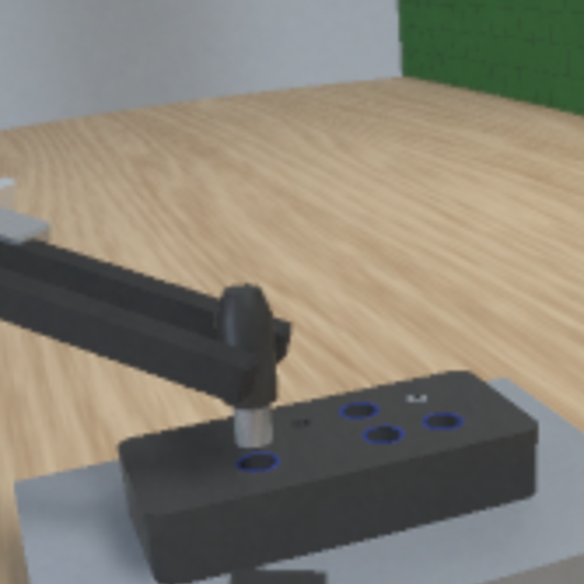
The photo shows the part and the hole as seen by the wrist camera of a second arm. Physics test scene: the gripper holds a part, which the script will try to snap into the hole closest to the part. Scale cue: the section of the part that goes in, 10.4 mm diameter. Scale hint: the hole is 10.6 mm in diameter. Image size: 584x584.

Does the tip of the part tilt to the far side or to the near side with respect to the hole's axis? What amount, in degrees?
3° to the near side
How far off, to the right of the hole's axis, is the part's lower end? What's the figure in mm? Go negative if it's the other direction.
-0.3
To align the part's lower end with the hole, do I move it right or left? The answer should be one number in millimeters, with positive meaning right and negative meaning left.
+0.3
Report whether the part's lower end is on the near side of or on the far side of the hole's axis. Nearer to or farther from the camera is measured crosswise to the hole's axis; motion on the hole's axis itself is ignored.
near side
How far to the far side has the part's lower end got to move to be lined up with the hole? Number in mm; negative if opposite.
+4.1
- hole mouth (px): (257, 462)
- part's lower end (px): (254, 445)
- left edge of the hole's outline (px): (239, 464)
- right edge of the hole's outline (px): (276, 460)
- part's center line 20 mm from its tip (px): (249, 377)
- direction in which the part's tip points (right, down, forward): [0.06, 0.92, 0.38]
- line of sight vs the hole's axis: 63°
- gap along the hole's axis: 7.5 mm
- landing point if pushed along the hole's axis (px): (257, 469)
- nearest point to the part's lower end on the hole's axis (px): (255, 439)
